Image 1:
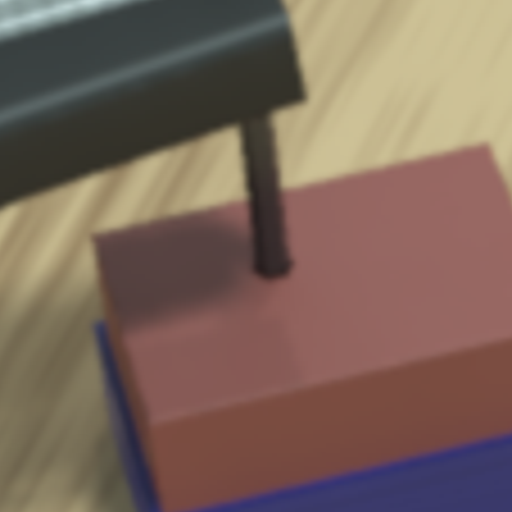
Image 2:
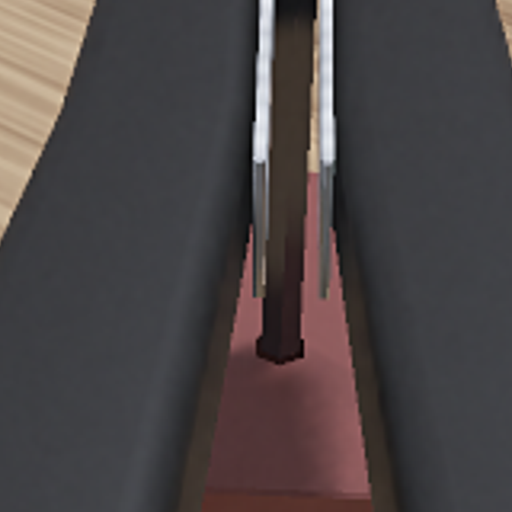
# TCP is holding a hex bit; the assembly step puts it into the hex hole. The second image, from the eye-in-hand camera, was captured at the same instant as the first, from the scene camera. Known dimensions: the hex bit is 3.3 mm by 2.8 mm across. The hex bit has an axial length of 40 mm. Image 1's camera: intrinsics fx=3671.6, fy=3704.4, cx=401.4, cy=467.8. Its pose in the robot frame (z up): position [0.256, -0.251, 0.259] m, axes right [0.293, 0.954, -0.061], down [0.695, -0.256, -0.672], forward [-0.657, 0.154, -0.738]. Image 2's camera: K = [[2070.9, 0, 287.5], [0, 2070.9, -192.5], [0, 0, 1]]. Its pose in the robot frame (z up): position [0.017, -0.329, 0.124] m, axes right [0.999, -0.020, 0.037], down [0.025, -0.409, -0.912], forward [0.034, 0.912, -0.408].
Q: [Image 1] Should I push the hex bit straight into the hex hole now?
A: Yes. It's lined up and straight, so slide it straight in.
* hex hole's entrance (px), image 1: (273, 265)
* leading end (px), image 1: (273, 264)
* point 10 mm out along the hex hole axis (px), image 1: (263, 184)
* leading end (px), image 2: (280, 345)
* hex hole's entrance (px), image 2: (280, 347)
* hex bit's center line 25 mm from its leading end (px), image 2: (293, 50)
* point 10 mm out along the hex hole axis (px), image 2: (285, 234)
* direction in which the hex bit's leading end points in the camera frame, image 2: [-0.04, 0.91, 0.41]
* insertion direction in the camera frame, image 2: [-0.04, 0.91, 0.41]
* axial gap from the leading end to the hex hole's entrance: 0.2 mm
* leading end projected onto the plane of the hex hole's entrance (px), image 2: (280, 347)
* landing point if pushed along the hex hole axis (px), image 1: (273, 265)
